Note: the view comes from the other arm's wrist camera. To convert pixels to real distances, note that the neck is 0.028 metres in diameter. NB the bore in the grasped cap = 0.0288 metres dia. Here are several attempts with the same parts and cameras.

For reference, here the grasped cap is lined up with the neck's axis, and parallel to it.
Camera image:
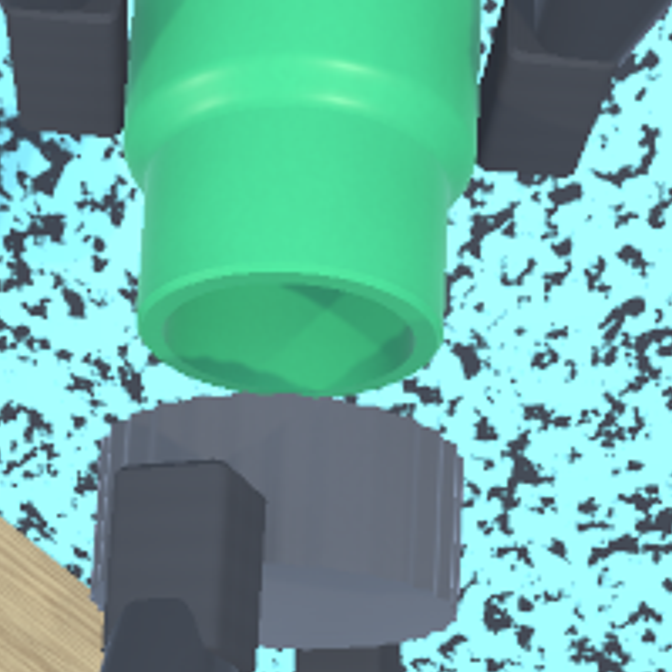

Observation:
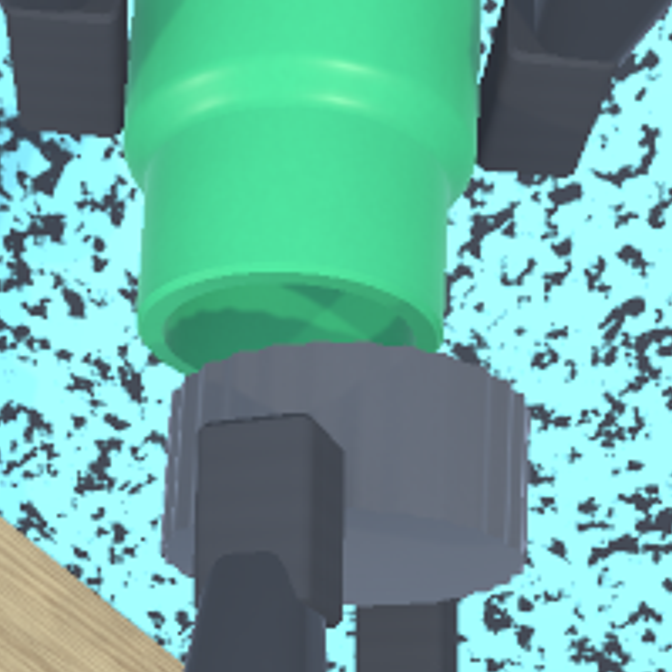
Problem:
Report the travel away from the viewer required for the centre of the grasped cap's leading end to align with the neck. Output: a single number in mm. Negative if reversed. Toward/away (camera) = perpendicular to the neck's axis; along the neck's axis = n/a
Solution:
-1
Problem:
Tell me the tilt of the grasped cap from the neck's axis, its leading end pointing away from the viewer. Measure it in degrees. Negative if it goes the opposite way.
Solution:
0.0

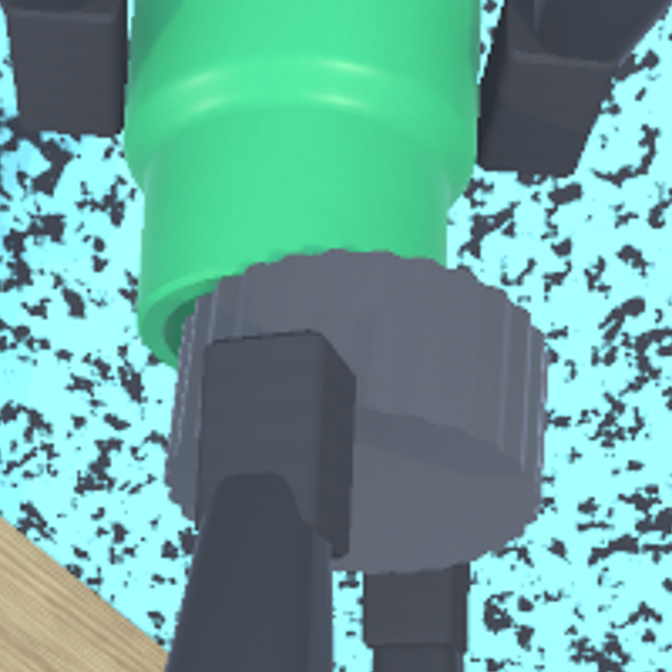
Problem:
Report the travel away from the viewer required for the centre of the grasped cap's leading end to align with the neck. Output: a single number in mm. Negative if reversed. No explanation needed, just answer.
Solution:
2
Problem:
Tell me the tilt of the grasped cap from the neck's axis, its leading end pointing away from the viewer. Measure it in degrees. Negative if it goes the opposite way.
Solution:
7.6

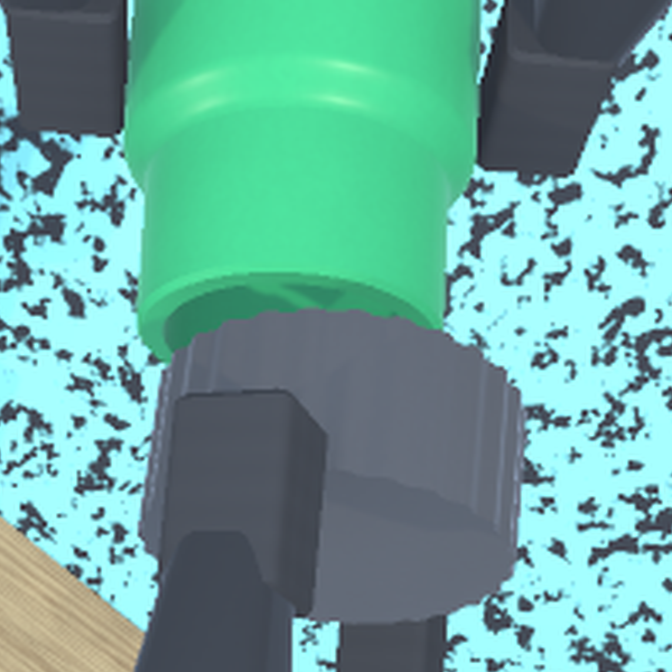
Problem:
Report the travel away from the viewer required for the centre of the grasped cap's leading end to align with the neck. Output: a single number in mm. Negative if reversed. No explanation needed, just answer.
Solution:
2
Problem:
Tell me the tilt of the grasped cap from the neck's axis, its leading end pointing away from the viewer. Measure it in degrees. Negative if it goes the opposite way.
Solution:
7.7

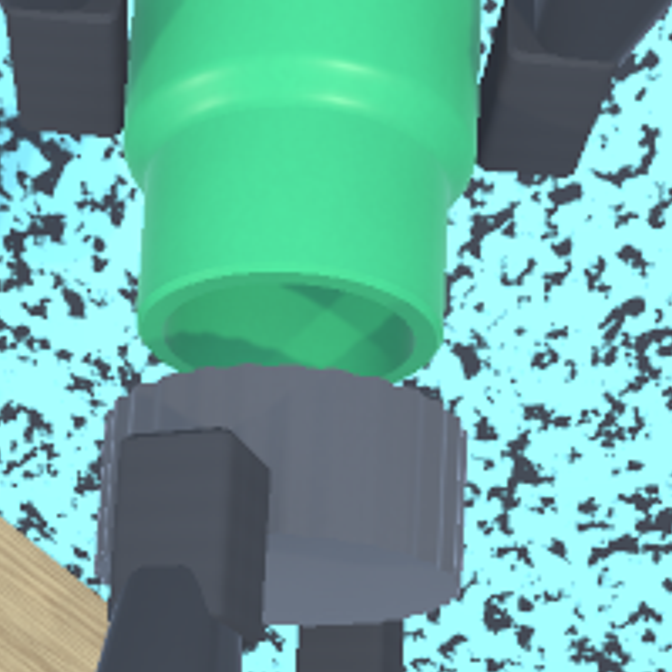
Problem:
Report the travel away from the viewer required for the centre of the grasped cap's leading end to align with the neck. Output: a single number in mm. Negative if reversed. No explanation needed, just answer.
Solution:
0
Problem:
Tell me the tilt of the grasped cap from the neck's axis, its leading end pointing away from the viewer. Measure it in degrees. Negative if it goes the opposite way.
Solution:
-0.1

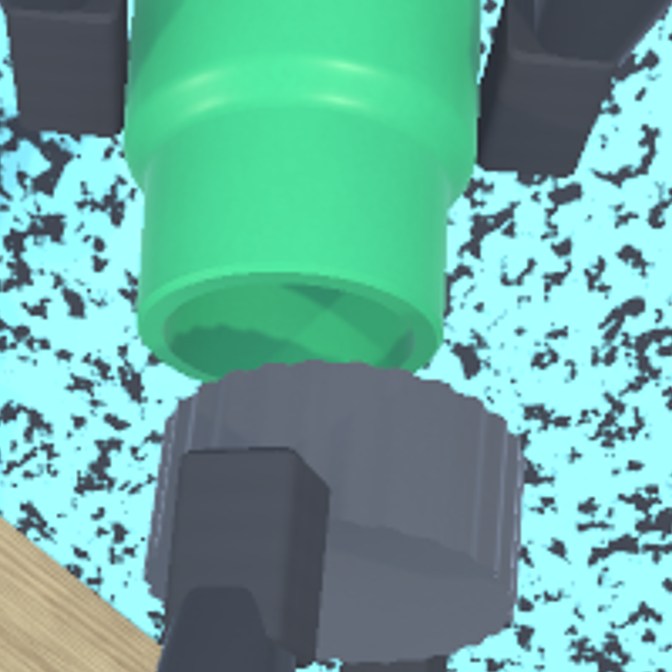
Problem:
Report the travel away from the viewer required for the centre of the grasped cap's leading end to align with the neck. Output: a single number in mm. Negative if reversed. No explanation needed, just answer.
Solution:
0
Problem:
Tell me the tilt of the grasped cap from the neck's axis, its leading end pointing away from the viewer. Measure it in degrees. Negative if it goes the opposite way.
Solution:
8.2

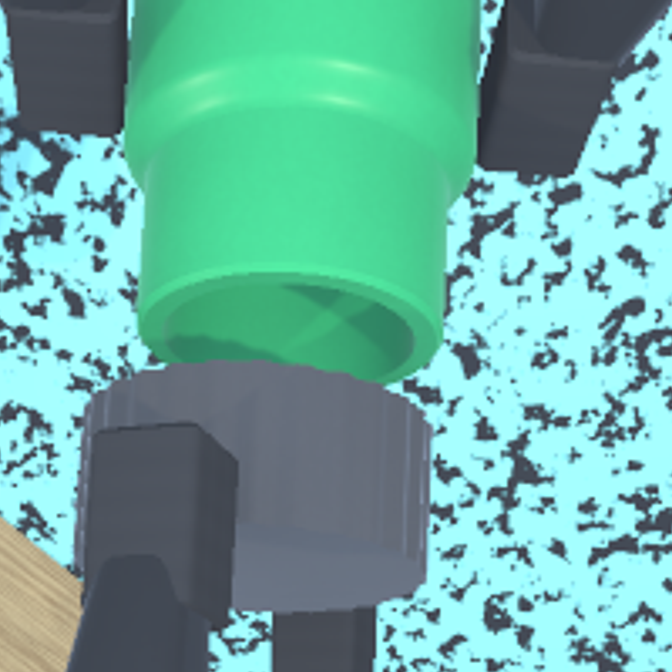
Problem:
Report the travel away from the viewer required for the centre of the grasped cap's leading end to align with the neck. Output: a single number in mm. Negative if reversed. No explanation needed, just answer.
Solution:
-4
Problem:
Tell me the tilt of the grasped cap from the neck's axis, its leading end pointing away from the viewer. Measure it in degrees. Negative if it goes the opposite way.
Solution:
-0.4

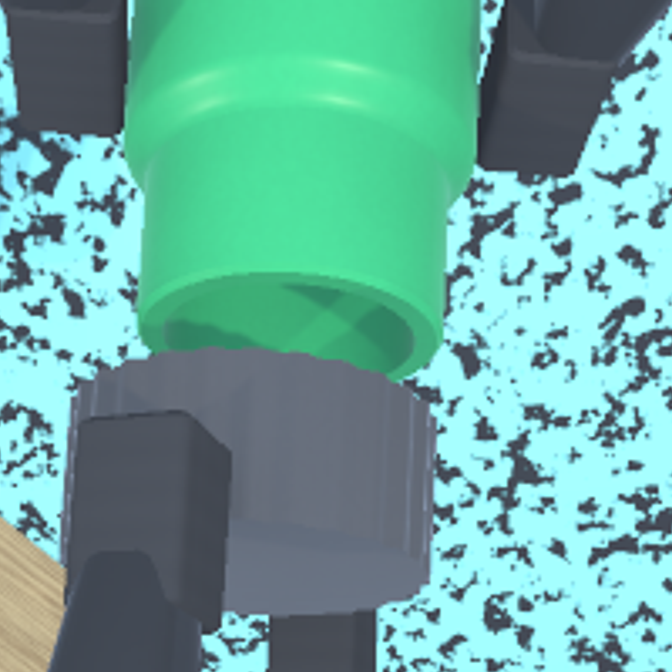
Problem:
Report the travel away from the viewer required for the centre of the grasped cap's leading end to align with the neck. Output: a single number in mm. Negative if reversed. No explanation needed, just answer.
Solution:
2
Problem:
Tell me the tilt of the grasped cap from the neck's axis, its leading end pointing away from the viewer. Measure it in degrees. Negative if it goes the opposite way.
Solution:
0.0
